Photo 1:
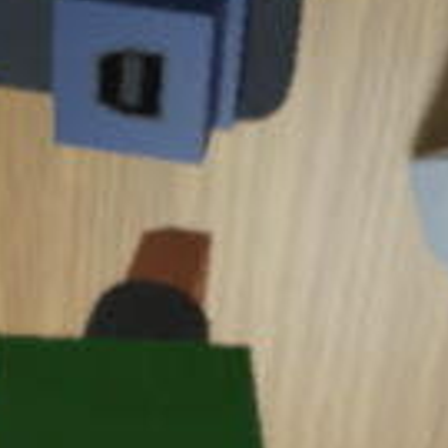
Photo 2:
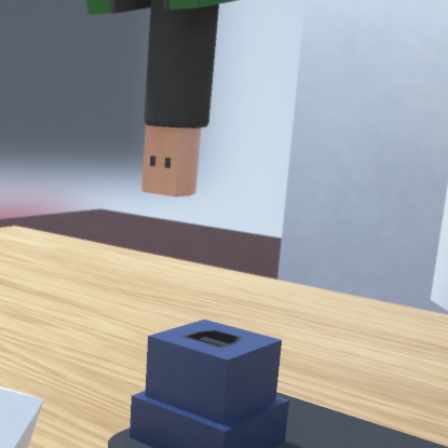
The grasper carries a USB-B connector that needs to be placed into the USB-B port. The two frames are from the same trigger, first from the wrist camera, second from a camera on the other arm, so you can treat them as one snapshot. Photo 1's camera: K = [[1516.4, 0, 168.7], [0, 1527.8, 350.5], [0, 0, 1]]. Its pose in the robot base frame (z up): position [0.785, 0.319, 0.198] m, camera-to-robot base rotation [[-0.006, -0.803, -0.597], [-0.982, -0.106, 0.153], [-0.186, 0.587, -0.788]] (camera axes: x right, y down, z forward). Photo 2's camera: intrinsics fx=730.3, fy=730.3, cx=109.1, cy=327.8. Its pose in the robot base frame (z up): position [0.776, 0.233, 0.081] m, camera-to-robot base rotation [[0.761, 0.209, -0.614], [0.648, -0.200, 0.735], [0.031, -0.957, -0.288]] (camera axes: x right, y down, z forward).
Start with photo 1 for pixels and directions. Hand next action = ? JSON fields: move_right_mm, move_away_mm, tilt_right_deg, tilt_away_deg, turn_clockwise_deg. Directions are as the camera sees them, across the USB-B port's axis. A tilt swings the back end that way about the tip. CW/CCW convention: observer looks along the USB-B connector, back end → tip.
{"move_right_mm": -12.0, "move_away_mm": -0.9, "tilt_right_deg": 1, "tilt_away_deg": 1, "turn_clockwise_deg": -1}
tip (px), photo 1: (176,258)
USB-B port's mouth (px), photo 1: (129,83)
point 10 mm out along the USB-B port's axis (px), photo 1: (111,122)
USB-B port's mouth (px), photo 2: (214,337)
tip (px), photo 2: (171,193)
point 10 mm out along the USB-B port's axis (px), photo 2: (218,289)
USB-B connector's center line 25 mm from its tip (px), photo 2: (181,47)
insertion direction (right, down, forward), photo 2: [-0.03, 0.96, 0.29]
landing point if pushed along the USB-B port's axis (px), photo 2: (162,344)
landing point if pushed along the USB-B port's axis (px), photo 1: (220,127)

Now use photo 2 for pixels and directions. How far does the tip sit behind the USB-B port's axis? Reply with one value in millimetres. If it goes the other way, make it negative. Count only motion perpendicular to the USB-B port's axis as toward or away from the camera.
-6.5

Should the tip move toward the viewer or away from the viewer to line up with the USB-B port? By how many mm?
away, 6.5 mm
